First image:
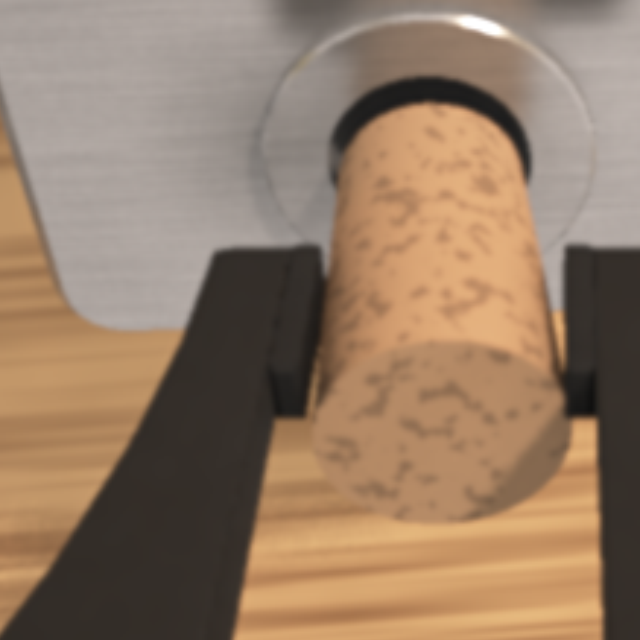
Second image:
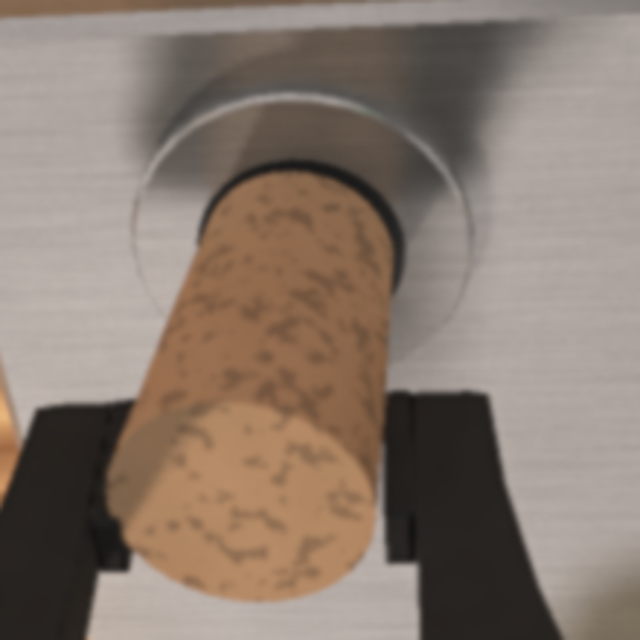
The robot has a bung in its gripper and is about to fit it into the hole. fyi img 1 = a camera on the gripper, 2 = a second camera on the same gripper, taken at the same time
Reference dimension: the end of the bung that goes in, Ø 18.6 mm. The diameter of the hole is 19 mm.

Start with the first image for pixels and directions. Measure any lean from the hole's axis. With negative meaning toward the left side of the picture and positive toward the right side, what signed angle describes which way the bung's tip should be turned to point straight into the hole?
+3°
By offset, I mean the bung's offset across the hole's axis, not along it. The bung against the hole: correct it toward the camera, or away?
toward the camera
